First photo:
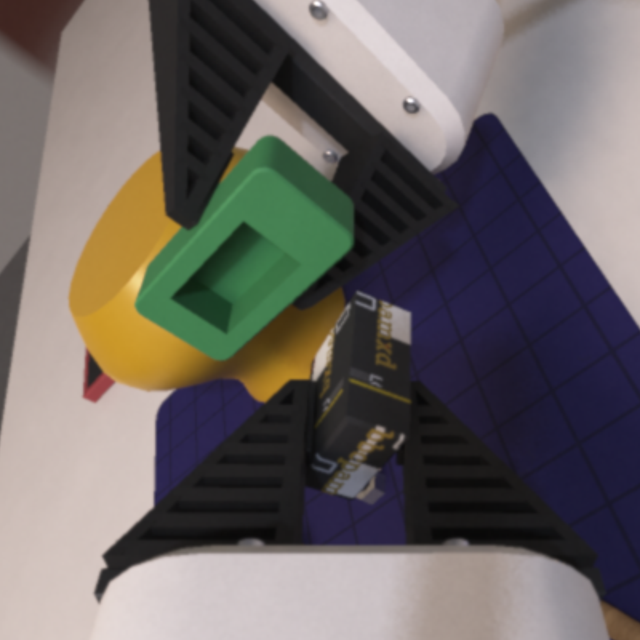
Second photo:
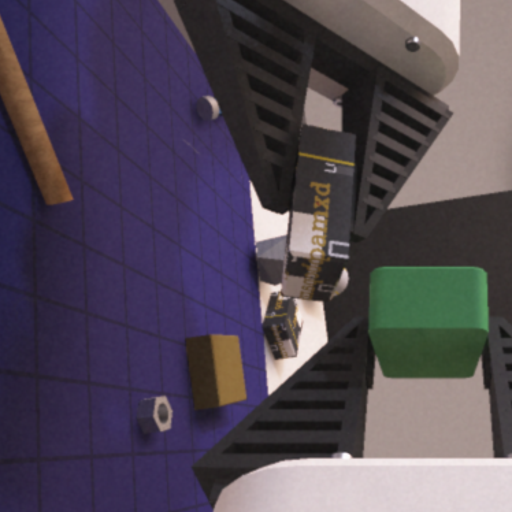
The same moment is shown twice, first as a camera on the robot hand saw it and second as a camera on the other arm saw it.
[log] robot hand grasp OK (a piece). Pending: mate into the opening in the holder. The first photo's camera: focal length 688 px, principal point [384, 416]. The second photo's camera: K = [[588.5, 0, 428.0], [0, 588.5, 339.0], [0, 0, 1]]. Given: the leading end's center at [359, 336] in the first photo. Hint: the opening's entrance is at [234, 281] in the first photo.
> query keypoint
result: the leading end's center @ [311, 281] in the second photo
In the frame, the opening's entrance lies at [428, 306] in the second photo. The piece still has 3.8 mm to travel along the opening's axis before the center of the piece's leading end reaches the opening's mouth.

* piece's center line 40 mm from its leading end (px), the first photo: [350, 457]
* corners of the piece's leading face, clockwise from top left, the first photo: [358, 292], [405, 311], [359, 374], [316, 358]
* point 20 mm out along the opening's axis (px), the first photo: [224, 334]
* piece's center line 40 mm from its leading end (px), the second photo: [321, 162]
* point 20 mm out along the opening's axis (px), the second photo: [428, 245]
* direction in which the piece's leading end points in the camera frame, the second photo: [-0.01, 0.94, -0.35]
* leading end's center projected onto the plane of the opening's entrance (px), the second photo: [311, 293]
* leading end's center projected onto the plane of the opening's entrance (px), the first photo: [359, 327]

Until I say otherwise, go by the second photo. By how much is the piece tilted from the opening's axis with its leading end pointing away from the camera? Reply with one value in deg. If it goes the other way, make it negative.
-4

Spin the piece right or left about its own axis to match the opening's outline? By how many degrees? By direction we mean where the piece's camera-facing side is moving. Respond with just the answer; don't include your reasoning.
left, 18°

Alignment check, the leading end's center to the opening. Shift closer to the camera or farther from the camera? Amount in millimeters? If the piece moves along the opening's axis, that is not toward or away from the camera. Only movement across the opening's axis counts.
farther, 7.6 mm

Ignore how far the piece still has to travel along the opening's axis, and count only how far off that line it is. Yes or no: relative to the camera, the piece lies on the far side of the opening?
No

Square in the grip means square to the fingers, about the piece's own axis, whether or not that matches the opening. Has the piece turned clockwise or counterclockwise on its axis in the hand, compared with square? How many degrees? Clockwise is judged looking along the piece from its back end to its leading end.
clockwise, 25°

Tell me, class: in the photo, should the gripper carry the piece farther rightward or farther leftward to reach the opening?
It should carry it farther rightward.

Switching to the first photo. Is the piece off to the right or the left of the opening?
It's off to the right.
